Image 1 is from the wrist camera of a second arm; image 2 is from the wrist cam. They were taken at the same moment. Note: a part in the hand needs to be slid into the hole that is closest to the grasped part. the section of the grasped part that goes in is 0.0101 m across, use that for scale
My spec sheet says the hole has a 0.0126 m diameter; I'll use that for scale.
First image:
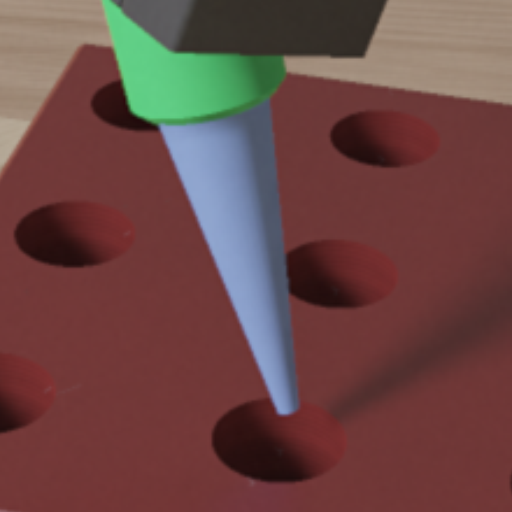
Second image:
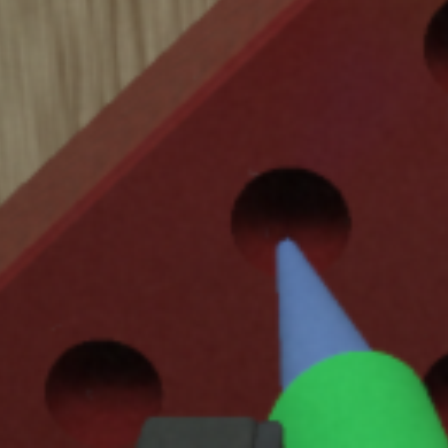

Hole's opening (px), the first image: (279, 439)
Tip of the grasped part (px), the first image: (288, 408)
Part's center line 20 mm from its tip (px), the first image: (239, 211)
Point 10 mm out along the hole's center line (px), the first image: (282, 353)
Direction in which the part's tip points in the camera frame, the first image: [0.19, 0.88, 0.43]
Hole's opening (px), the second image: (290, 223)
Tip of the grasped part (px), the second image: (286, 250)
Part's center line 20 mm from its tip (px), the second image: (322, 357)
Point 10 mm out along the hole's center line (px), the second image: (276, 282)
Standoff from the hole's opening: 3.2 mm
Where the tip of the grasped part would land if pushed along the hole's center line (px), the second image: (291, 231)
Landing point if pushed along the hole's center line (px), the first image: (287, 436)

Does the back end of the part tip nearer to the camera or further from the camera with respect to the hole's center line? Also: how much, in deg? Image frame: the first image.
Further, 11°

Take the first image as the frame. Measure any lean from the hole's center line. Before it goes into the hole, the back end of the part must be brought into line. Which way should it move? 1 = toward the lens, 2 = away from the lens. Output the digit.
1

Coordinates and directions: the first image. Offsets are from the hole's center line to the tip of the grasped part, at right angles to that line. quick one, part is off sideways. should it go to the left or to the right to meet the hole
to the left

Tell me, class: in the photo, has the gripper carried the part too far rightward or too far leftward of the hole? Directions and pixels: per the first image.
It has carried it too far rightward.

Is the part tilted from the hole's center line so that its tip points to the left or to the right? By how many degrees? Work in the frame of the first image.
Right, 15°

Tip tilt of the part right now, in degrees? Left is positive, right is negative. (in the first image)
-15°

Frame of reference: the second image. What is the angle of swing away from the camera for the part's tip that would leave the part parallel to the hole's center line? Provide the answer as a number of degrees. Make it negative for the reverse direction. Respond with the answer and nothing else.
-10
